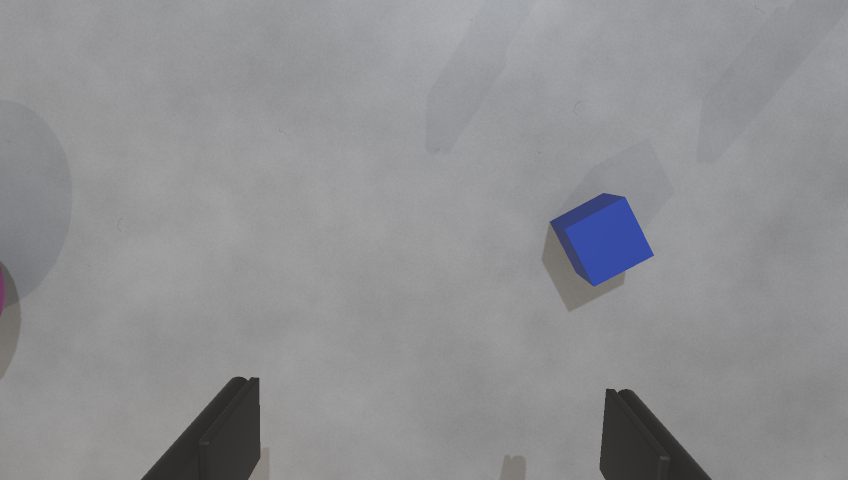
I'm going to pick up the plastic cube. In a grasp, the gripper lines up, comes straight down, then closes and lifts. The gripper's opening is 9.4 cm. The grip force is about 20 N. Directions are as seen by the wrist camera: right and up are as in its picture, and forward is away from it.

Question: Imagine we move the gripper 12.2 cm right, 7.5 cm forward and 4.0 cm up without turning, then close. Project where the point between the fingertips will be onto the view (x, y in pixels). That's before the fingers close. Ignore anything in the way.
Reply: (722, 265)

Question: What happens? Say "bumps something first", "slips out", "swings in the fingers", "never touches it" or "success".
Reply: bumps something first
